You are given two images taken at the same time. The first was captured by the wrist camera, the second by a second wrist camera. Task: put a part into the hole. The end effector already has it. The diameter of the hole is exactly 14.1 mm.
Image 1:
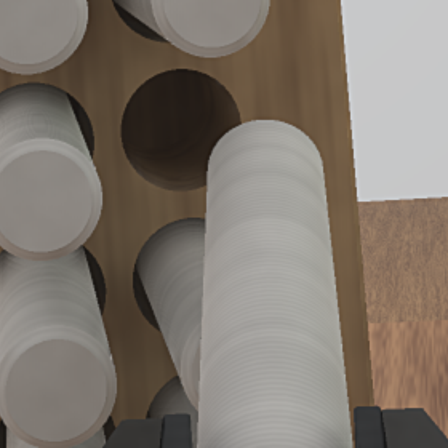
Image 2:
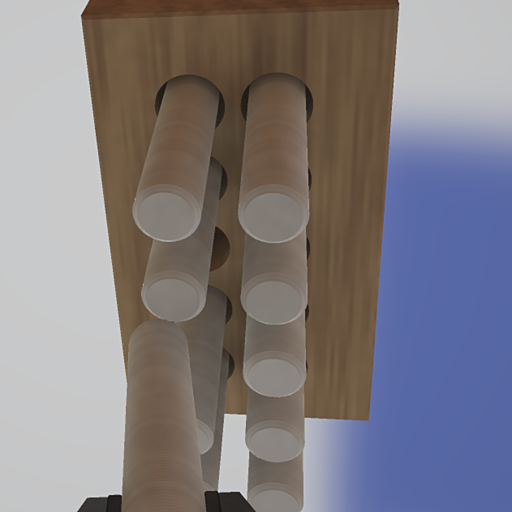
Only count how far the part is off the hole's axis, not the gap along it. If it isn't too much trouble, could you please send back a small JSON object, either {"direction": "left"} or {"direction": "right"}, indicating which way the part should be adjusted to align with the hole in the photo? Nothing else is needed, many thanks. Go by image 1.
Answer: {"direction": "left"}
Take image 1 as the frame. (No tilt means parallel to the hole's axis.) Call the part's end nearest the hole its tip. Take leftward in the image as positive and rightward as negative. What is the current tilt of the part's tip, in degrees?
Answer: -8°
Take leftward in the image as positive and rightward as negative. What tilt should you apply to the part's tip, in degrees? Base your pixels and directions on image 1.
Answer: 8°
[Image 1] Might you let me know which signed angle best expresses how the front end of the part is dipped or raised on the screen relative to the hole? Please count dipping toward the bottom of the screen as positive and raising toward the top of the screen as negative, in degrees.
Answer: -18°
